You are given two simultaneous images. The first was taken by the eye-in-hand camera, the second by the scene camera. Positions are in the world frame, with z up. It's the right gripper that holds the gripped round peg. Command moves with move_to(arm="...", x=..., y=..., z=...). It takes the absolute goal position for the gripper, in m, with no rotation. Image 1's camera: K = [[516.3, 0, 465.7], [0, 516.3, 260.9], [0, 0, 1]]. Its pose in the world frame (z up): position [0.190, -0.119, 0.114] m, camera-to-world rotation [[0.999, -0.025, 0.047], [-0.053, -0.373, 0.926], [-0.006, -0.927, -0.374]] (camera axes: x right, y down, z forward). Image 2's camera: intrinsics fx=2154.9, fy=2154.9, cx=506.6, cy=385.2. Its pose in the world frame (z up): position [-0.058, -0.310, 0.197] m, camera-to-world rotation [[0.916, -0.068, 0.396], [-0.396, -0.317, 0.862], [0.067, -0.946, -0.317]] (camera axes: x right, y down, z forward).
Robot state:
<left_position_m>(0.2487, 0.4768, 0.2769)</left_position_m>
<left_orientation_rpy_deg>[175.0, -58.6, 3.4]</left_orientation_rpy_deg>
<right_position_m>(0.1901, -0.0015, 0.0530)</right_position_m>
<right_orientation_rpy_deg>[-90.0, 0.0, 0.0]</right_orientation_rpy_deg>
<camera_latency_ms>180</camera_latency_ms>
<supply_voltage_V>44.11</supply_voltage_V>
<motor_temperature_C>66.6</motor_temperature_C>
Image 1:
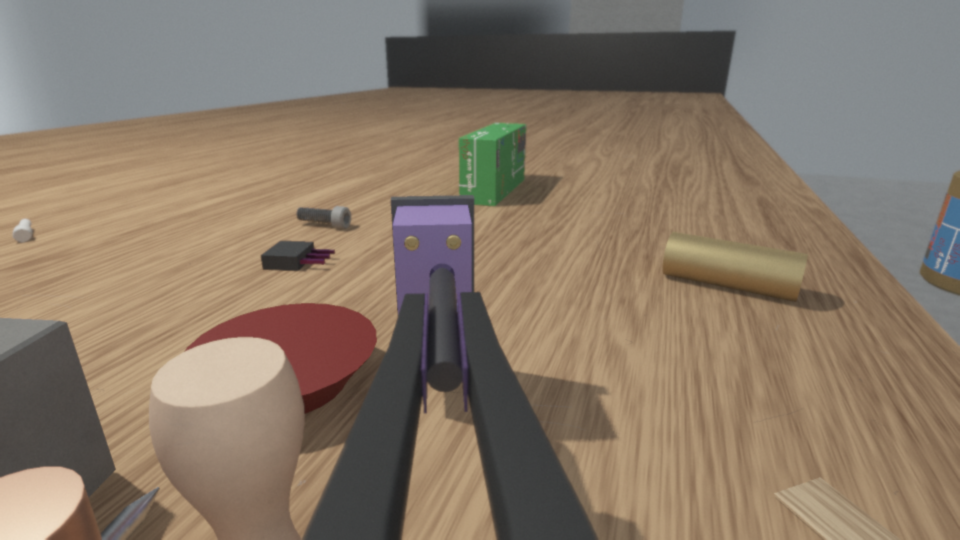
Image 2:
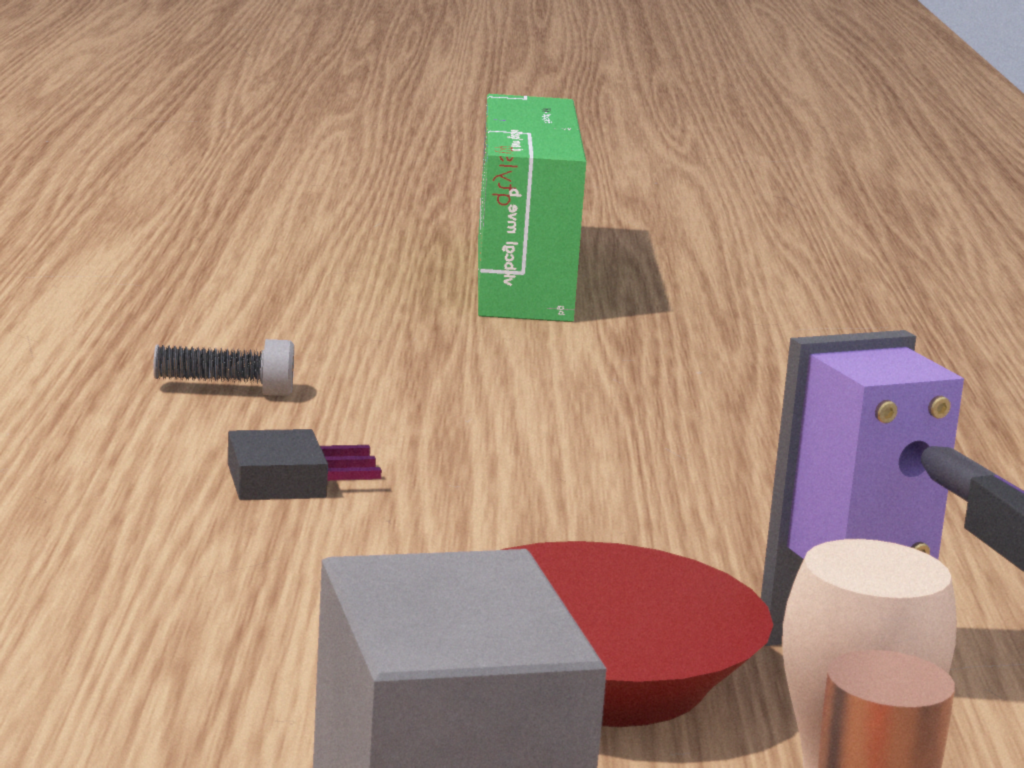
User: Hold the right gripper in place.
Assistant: move_to(arm="right", x=0.1901, y=-0.0015, z=0.0530)

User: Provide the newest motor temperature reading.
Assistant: 66.6 C

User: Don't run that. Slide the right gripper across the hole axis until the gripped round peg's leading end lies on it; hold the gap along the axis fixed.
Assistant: move_to(arm="right", x=0.1901, y=-0.0015, z=0.0508)
